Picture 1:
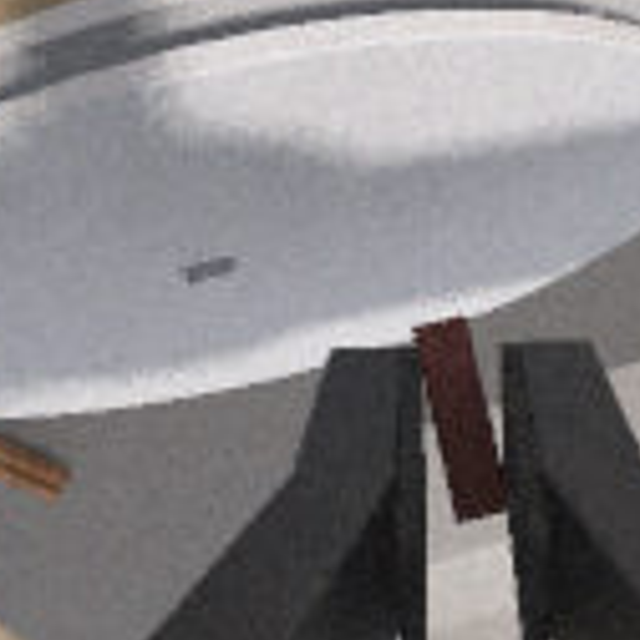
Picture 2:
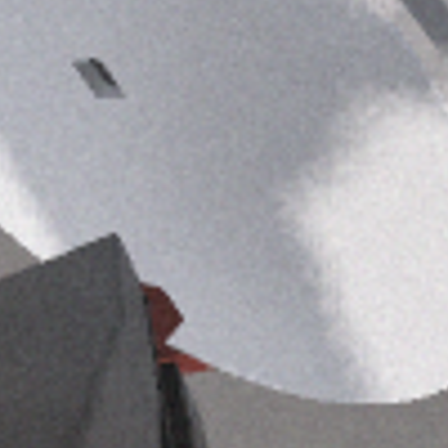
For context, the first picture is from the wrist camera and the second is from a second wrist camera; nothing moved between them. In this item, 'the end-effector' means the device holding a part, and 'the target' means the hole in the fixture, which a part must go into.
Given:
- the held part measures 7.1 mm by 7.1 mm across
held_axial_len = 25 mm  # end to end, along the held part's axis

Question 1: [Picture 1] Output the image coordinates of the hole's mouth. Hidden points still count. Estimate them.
(209, 270)
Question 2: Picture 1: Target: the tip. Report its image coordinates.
(438, 324)
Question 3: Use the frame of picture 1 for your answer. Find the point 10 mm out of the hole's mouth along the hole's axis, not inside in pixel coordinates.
(224, 336)
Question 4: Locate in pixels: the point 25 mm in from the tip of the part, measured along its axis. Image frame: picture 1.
(483, 514)
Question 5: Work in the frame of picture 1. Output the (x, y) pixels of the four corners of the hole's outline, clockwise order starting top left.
(176, 269), (232, 255), (241, 270), (188, 284)
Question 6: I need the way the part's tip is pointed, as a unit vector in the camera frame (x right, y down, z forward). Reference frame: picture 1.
[-0.23, -0.93, 0.29]
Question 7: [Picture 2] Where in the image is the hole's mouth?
(97, 80)
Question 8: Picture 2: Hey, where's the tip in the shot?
(160, 300)
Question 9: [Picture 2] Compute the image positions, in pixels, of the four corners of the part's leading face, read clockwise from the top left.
(135, 280), (163, 288), (186, 321), (158, 312)
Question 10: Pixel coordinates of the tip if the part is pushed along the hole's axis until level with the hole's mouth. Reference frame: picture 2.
(226, 215)
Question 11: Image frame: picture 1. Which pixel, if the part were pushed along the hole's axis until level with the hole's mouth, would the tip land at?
(403, 199)
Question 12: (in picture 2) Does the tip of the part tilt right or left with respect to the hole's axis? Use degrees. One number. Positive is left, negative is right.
-4
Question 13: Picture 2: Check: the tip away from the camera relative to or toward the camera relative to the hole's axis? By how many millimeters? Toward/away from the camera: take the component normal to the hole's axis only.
Away, 7.1 mm
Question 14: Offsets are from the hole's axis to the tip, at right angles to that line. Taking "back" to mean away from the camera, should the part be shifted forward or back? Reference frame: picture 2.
forward
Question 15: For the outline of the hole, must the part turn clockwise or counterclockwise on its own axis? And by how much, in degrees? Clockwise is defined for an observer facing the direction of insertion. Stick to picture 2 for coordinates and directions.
Hard to tell from this view: somewhere between 20° clockwise and 16° counterclockwise. A closer look or another angle would help.
